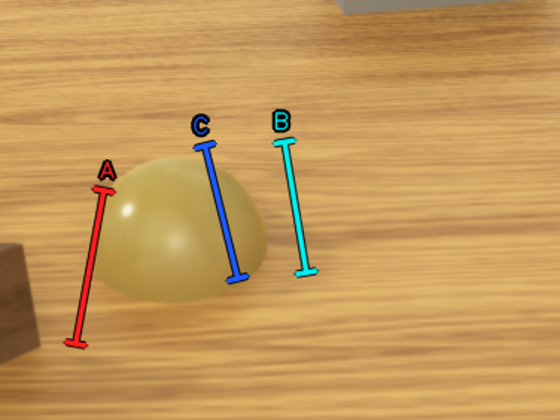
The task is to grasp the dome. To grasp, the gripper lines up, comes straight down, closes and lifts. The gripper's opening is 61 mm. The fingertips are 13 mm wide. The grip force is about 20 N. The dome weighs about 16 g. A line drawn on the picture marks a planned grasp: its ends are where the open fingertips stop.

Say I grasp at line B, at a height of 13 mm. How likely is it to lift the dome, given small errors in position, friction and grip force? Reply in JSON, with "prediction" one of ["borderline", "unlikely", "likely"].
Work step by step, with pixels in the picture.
Open fingertips: (284, 142) and (306, 272)
Way in: clear.
Between the pads: nothing. They close 5 mm to the side of it.
Answer: {"prediction": "unlikely"}
